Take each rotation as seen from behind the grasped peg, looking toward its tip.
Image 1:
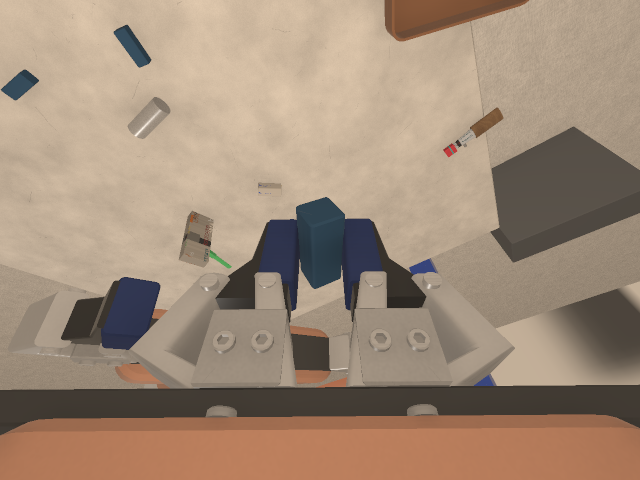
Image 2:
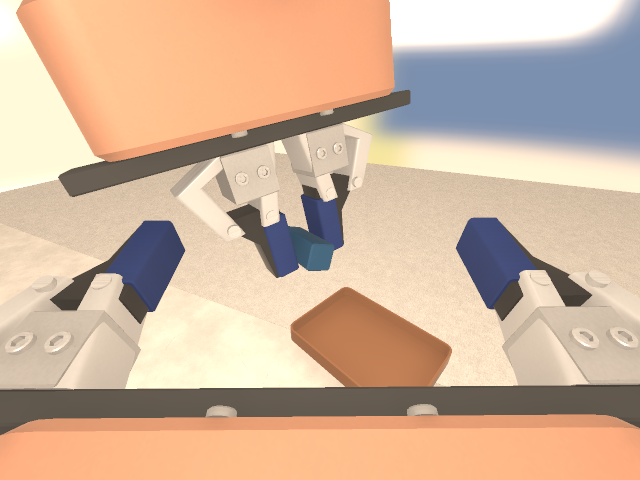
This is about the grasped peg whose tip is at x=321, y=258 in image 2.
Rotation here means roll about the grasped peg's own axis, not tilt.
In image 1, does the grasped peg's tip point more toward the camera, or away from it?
away

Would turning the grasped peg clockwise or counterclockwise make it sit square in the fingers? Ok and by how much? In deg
clockwise, 27.6°

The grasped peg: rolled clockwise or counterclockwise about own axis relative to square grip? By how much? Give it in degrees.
counterclockwise, 27.6°
